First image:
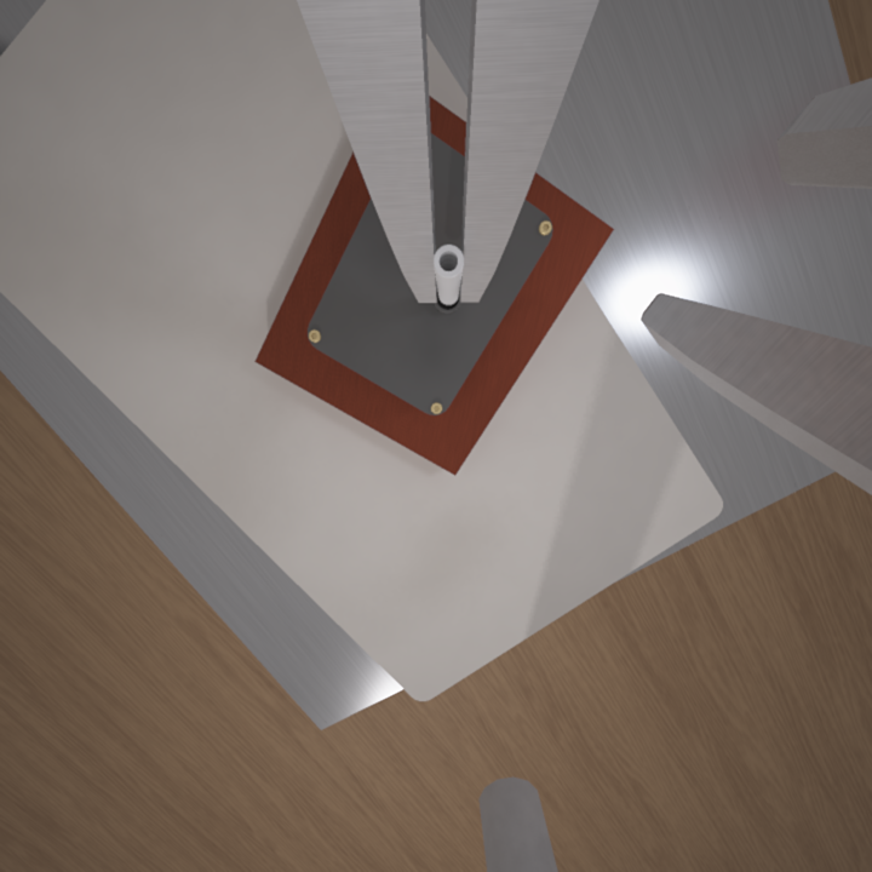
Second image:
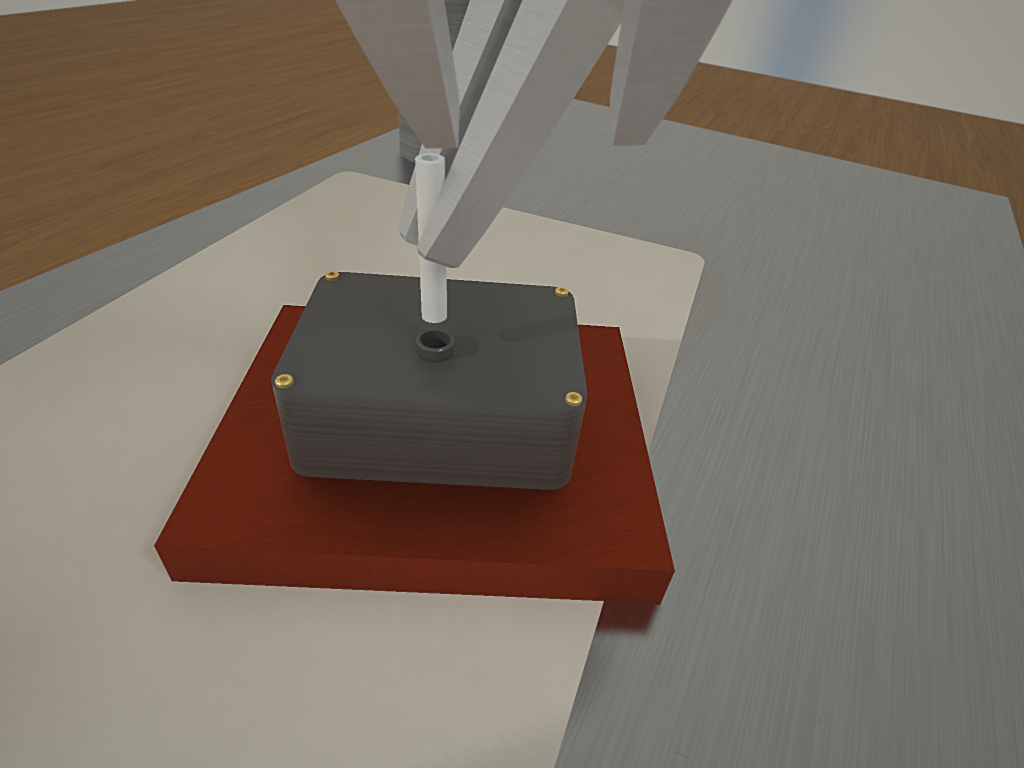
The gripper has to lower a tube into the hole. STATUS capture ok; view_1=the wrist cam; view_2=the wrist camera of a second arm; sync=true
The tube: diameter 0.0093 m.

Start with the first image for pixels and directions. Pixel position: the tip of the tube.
(448, 294)

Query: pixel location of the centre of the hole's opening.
(447, 297)

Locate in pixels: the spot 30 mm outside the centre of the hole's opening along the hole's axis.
(450, 285)

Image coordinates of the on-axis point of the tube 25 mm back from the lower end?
(448, 283)

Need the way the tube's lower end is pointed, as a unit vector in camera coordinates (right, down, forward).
[0.04, -0.23, 0.97]

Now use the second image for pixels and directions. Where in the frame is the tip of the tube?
(434, 316)

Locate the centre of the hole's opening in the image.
(435, 339)

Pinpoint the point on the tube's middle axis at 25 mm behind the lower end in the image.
(432, 254)

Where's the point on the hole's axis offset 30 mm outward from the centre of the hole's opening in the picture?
(434, 270)

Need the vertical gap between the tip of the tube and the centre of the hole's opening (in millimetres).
10.7

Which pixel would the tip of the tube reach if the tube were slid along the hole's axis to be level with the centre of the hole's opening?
(434, 339)

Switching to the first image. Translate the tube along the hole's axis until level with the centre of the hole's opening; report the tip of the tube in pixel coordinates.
(447, 297)

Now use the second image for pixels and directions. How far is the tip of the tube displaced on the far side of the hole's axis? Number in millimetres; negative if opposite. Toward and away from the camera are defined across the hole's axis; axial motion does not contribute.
-0.1

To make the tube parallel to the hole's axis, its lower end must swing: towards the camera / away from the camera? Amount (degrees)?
2° away

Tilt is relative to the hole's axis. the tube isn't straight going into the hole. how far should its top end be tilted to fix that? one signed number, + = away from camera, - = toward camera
-2°

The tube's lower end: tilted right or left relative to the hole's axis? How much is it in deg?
1° right
